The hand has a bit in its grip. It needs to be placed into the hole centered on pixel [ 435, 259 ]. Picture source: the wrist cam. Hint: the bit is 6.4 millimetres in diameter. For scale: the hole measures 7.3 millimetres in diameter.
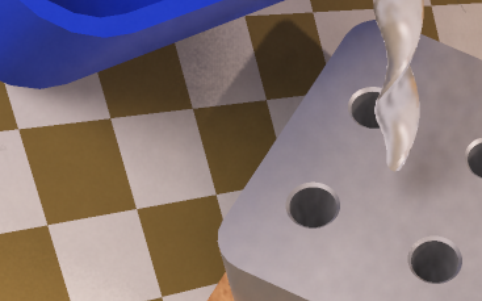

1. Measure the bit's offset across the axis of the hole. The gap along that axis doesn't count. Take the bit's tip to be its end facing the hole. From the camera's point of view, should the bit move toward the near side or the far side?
Toward the near side.
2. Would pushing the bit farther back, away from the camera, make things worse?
Yes
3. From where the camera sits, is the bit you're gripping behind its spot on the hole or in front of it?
Behind
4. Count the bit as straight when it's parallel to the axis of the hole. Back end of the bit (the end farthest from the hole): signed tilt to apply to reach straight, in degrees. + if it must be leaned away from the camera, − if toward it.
-13°
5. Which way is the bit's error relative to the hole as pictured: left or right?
Left
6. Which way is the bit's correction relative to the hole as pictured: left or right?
Right
